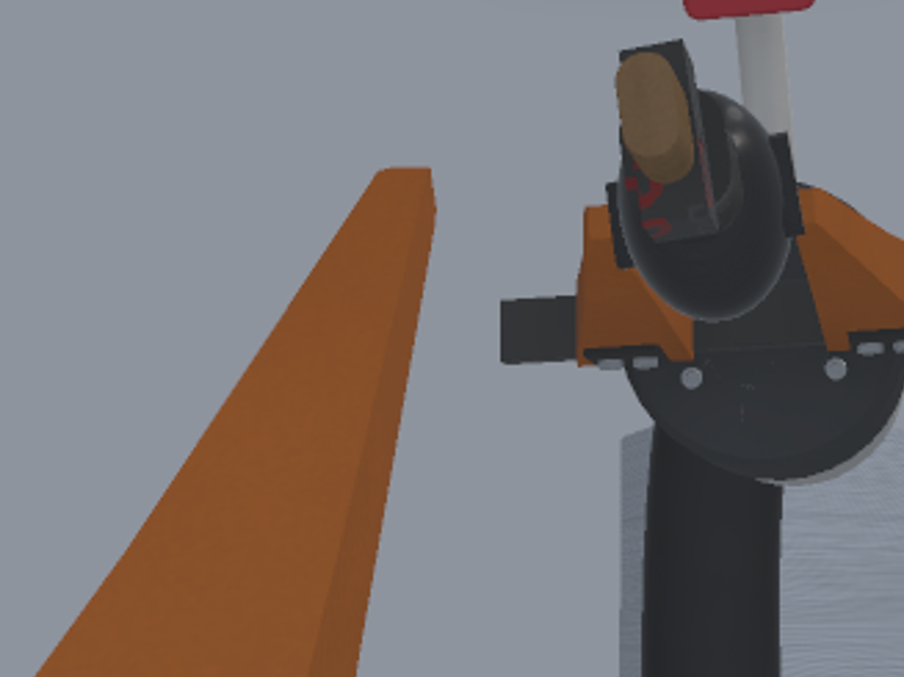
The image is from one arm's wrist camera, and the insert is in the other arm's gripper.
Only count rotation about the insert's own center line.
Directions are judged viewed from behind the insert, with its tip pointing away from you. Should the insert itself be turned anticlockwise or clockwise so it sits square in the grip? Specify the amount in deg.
5.9° anticlockwise
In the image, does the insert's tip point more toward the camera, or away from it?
Toward
